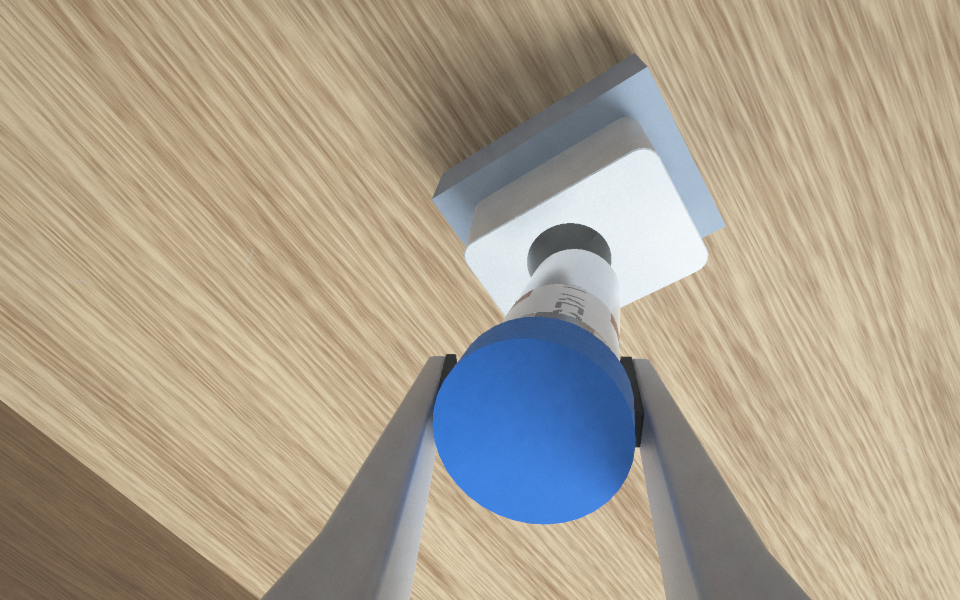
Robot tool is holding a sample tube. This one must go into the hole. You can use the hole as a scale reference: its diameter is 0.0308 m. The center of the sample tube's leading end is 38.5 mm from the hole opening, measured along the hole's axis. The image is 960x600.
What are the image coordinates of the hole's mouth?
[568, 261]
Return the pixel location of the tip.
[574, 292]
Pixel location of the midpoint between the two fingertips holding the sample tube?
[537, 370]
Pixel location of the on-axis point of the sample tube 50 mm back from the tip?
[557, 348]
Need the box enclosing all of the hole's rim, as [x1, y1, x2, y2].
[527, 223, 611, 297]
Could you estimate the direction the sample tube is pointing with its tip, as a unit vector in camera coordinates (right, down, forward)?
[0.22, -0.26, 0.94]
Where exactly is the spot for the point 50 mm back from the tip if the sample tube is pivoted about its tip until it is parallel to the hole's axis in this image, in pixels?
[586, 400]
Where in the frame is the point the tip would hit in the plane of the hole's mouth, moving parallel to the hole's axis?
[569, 238]
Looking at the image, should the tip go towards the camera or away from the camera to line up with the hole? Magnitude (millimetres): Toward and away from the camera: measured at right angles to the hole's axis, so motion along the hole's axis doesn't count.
Away, 9 mm
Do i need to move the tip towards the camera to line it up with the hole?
No
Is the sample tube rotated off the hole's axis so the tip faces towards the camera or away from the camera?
Away
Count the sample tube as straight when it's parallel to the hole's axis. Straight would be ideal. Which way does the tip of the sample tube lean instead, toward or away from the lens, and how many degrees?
Away from the lens, 16°
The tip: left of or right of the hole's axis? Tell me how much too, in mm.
Right, 1 mm
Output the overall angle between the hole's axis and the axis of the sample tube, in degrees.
17°
